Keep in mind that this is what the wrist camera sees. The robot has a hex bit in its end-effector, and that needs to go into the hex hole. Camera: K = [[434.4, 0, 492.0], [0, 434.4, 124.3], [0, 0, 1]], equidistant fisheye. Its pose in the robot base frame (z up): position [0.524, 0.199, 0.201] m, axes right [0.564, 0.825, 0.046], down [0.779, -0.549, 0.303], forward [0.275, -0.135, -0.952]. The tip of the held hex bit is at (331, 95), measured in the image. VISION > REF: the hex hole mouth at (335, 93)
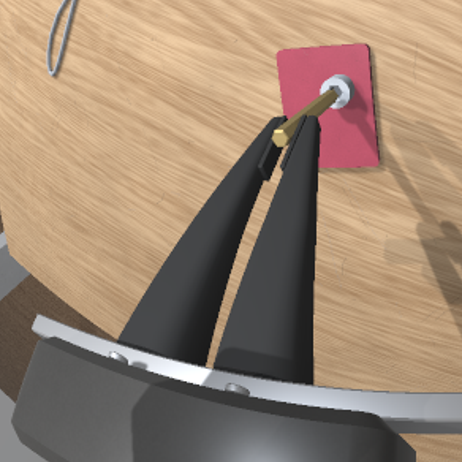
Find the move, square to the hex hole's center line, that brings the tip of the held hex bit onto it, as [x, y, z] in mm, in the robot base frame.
[0.0, 0.0, 0.0]
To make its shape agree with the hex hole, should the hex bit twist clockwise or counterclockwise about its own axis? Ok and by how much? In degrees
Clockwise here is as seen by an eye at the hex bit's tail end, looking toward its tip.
Unclear from this view: somewhere between 20° clockwise and 9° counterclockwise. A closer look or another angle would help.
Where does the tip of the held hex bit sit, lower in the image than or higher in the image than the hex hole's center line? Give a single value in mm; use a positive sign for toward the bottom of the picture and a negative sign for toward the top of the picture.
0.0
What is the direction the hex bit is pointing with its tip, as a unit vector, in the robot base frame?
[0.00, 0.00, -1.00]
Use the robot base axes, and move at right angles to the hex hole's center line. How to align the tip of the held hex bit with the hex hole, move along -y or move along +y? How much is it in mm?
0.0 mm
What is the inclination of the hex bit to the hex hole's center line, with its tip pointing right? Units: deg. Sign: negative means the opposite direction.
0
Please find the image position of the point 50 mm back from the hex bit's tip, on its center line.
(289, 130)
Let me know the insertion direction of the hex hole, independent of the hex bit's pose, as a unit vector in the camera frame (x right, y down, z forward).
[-0.05, -0.30, 0.95]
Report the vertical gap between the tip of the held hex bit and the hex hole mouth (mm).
4.6 mm
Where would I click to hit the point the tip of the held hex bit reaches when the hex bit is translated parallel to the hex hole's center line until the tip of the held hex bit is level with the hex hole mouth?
(334, 93)
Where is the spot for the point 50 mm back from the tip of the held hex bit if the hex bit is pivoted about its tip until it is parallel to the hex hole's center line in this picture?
(289, 130)
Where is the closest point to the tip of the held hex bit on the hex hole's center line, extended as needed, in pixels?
(332, 95)
